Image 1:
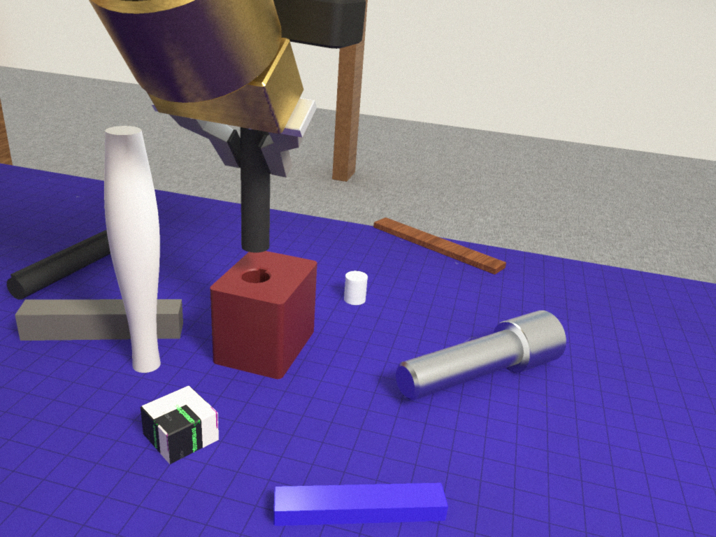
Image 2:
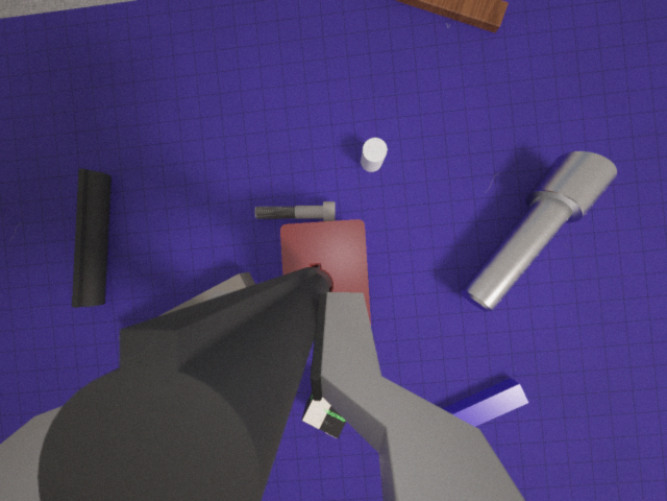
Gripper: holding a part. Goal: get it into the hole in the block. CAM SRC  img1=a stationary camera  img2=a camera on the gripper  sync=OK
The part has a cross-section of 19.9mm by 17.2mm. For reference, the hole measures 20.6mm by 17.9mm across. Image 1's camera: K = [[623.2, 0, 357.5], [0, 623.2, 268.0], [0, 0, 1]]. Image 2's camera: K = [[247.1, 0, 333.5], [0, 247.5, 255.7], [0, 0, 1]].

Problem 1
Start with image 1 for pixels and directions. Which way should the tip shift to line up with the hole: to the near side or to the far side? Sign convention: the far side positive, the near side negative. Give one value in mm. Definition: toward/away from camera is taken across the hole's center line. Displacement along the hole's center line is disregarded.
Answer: 0
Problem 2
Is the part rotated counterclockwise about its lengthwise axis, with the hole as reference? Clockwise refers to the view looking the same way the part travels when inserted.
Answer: No
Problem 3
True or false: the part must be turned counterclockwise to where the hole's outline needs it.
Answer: True
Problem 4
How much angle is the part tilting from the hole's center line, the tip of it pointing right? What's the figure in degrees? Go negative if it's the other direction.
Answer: 0
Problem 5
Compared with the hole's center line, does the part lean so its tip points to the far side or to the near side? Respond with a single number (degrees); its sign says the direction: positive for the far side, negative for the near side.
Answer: 0
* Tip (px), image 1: (255, 246)
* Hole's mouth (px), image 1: (255, 275)
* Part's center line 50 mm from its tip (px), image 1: (255, 169)
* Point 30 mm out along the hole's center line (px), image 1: (255, 232)
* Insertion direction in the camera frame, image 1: [-0.07, 0.89, 0.45]
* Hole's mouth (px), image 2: (316, 285)
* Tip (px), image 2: (311, 290)
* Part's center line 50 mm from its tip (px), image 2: (290, 314)
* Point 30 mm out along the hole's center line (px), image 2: (309, 293)
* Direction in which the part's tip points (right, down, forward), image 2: [0.03, 0.00, 1.00]
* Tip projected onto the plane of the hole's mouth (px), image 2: (316, 285)
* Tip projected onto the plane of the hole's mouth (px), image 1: (255, 275)
